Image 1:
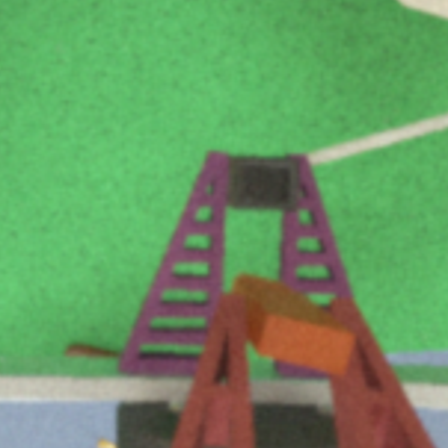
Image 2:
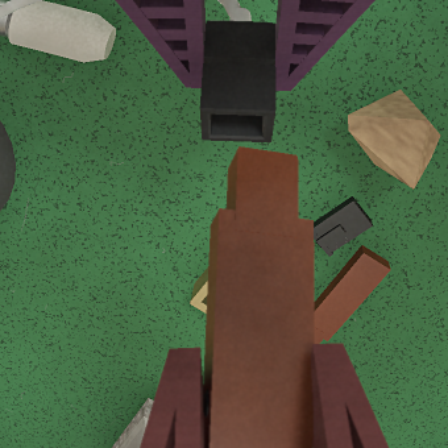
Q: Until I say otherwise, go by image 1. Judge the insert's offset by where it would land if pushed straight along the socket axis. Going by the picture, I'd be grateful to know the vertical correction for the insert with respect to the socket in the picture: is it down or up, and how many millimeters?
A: Up, 21 mm
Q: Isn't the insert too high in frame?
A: No
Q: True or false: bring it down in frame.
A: False
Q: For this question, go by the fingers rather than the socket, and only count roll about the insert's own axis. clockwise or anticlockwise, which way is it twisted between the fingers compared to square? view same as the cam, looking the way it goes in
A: clockwise
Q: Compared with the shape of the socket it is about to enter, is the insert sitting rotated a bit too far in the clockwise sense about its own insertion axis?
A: Yes
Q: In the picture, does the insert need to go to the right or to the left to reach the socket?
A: It needs to go to the right.
